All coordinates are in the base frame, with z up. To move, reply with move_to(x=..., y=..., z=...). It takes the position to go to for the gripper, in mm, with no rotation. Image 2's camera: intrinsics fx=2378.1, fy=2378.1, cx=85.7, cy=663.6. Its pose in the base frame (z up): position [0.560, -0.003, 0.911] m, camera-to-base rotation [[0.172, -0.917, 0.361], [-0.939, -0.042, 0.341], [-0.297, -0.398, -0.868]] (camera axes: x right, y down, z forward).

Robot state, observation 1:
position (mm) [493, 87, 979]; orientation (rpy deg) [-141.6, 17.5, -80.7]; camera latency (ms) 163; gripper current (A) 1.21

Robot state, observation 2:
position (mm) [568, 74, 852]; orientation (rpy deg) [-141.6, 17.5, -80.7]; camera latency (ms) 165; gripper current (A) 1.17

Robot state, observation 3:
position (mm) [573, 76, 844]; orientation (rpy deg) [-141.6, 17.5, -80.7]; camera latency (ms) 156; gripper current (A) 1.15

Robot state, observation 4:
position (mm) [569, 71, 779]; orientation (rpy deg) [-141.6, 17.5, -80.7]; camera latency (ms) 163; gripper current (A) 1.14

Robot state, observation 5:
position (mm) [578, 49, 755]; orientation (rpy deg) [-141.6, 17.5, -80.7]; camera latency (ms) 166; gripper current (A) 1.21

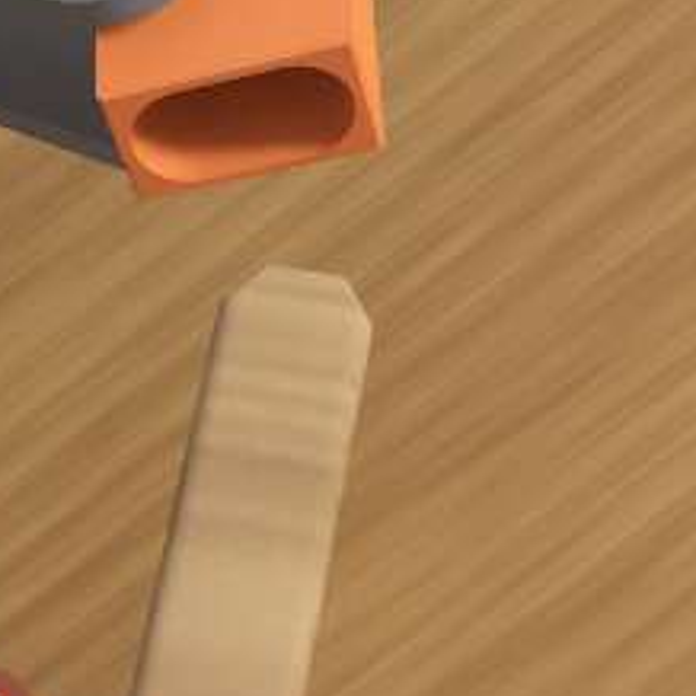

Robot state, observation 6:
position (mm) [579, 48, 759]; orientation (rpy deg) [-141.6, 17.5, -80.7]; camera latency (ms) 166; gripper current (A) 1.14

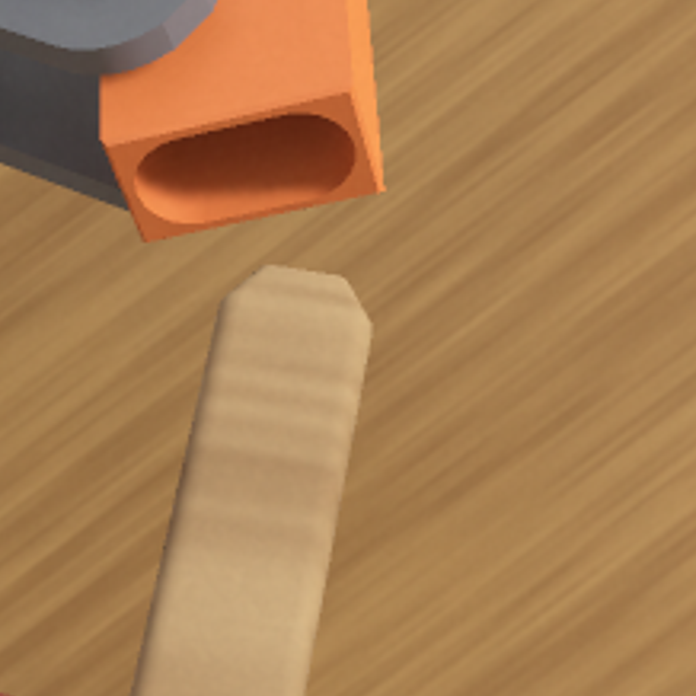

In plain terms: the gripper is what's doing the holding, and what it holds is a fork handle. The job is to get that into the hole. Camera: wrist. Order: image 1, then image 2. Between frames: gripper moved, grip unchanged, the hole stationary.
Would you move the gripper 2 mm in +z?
move_to(x=579, y=48, z=761)
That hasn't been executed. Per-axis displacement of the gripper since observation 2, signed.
[11, -26, -93]
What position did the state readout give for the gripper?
[579, 48, 759]
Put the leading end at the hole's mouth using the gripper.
move_to(x=589, y=54, z=760)
